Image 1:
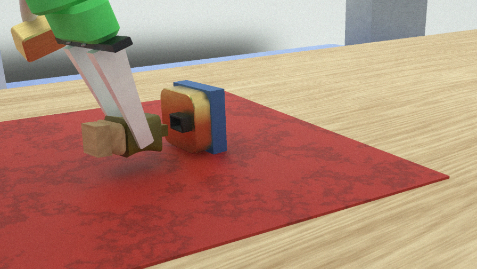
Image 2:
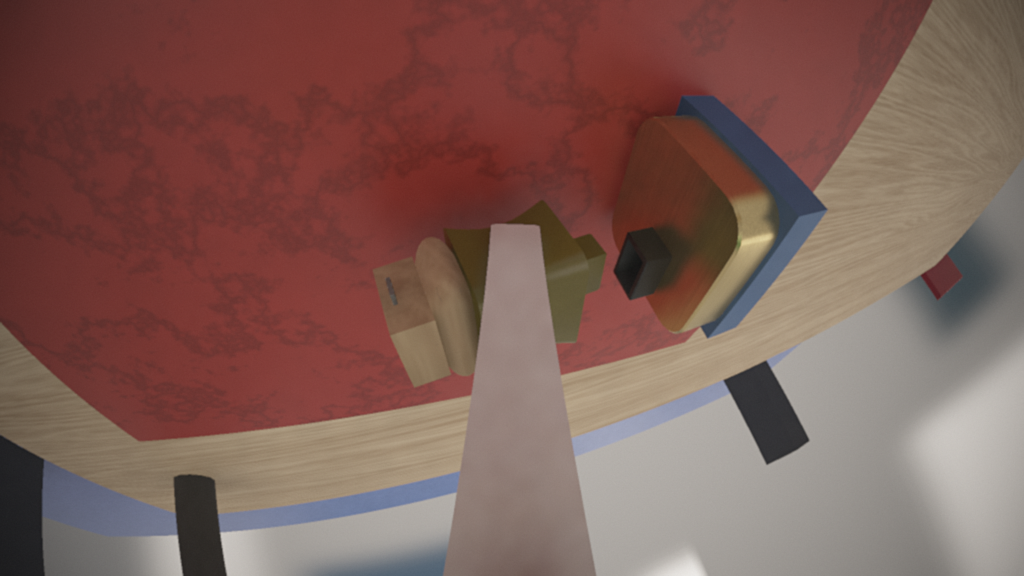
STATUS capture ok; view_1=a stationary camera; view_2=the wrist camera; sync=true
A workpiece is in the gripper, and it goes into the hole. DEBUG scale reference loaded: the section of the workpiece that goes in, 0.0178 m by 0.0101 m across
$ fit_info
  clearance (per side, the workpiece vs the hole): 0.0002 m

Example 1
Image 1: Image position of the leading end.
[163, 129]
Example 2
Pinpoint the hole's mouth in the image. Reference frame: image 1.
[175, 123]
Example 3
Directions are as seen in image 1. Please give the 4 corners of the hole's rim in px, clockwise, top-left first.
[170, 115], [180, 119], [181, 130], [171, 126]
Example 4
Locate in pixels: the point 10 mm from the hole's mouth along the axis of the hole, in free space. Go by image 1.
[166, 125]
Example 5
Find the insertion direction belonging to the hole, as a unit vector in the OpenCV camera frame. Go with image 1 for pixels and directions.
[0.79, -0.20, 0.58]
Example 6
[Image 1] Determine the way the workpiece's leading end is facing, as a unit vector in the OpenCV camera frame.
[0.77, -0.14, 0.62]
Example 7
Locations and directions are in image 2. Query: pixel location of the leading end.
[595, 261]
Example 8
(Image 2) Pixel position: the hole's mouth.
[628, 267]
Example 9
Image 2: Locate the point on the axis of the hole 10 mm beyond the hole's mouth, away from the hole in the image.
[603, 274]
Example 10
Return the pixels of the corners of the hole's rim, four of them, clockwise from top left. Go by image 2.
[628, 238], [643, 262], [628, 294], [615, 272]
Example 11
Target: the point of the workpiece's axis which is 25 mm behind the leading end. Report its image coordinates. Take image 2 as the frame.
[527, 284]
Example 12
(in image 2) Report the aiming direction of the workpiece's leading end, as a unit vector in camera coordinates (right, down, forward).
[0.92, -0.31, 0.23]
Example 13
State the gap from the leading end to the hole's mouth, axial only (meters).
0.012
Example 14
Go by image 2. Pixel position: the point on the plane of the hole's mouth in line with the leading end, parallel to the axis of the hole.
[625, 254]
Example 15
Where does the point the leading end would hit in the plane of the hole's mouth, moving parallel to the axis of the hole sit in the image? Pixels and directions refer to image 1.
[174, 126]
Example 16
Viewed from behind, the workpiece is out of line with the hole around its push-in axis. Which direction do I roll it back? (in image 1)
Clockwise
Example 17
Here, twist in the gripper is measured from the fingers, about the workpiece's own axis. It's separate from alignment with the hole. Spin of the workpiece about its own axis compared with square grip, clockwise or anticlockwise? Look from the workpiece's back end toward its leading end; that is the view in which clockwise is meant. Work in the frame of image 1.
anticlockwise
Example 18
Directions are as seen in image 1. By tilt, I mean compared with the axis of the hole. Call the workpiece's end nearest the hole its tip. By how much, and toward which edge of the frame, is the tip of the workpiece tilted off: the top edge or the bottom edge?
4° toward the bottom edge
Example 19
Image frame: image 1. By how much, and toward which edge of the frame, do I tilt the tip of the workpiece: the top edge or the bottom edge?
4° toward the top edge
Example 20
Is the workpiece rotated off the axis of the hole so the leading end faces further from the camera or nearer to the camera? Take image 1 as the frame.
further
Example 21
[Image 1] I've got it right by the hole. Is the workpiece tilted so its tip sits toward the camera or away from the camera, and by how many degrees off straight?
Tip away from the camera, 3°
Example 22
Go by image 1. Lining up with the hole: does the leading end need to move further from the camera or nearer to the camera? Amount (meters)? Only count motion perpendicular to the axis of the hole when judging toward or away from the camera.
0.004 m nearer
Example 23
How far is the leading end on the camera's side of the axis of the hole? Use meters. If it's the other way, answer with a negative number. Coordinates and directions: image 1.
-0.004
